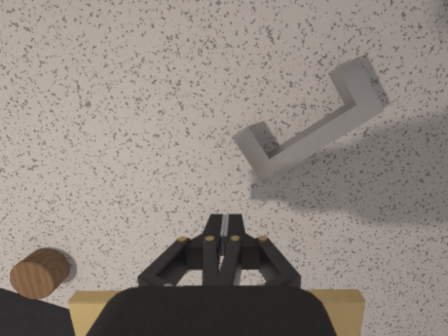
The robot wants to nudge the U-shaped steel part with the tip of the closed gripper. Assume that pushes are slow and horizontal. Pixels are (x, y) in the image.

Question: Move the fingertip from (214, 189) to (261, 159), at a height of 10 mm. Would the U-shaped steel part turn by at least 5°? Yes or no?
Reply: No
